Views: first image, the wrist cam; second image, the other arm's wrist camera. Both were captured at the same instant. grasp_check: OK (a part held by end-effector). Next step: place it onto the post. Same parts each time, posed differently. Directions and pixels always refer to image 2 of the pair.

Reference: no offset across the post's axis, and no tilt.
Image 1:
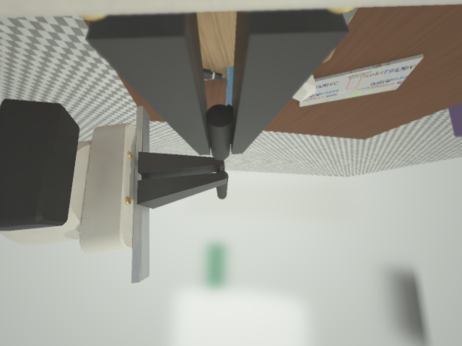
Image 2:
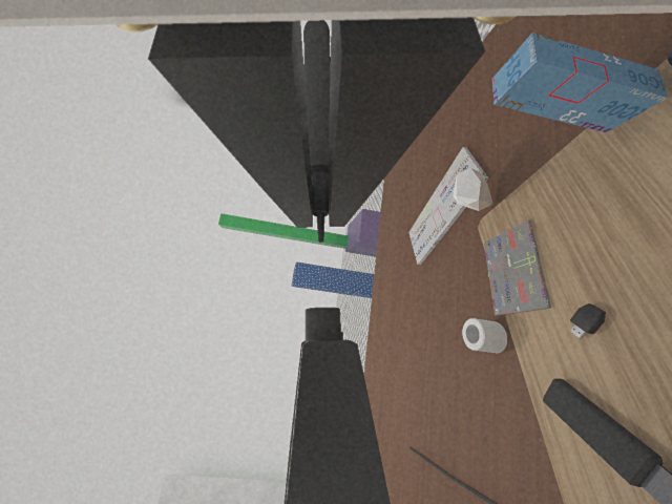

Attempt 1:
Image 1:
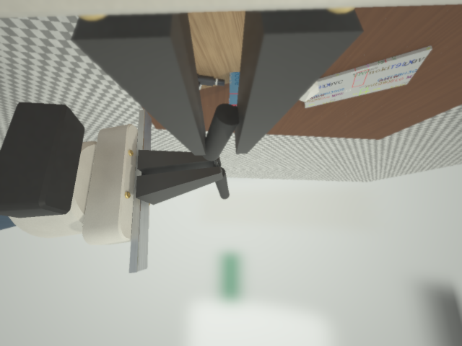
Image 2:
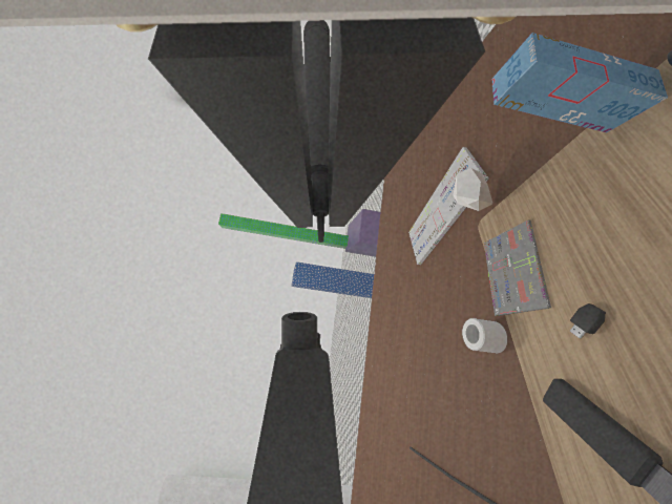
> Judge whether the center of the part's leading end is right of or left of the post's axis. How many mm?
Left, 7.2 mm
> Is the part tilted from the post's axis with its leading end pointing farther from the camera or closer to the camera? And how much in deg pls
Closer, 21°
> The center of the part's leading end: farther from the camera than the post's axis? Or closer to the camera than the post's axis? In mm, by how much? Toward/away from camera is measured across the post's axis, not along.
Closer, 0.4 mm
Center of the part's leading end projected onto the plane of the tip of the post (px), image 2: (300, 241)
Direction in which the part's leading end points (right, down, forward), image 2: [0.01, -1.00, -0.05]

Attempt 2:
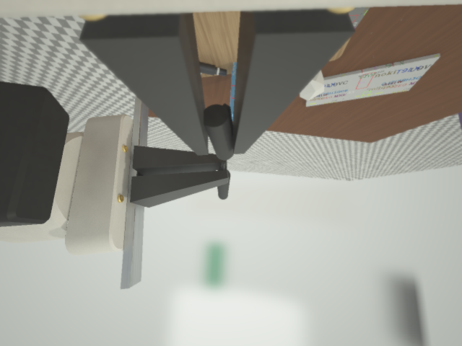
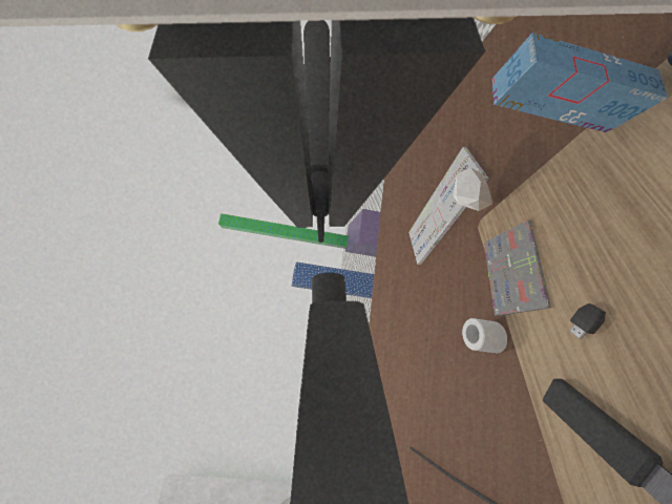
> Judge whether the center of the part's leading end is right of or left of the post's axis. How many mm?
Right, 2.0 mm
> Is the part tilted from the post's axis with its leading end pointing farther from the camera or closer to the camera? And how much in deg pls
Farther, 8°
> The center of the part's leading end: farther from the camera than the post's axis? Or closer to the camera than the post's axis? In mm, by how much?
Farther, 1.4 mm
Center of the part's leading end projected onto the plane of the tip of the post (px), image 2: (327, 242)
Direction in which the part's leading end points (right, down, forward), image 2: [-0.04, -0.90, 0.43]

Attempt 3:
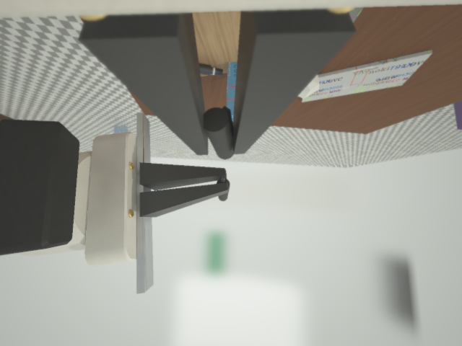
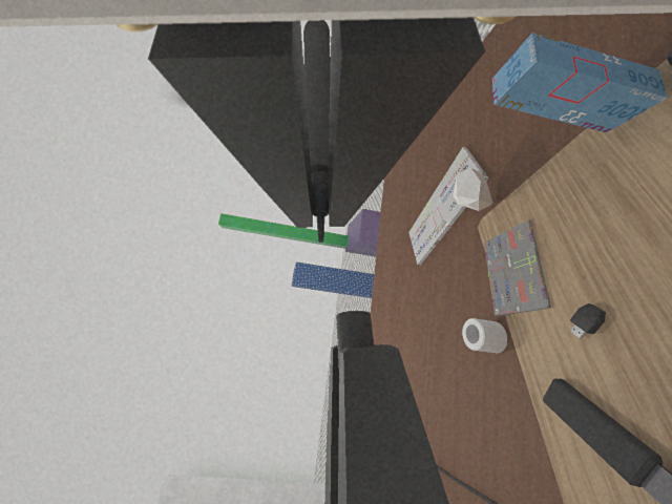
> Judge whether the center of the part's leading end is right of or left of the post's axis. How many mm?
Right, 9.6 mm
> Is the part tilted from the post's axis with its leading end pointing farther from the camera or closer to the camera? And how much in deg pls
Farther, 8°
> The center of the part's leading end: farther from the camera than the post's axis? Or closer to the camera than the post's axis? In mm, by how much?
Farther, 3.3 mm
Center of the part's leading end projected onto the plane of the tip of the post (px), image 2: (349, 243)
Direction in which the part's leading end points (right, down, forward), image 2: [-0.03, -0.90, 0.44]
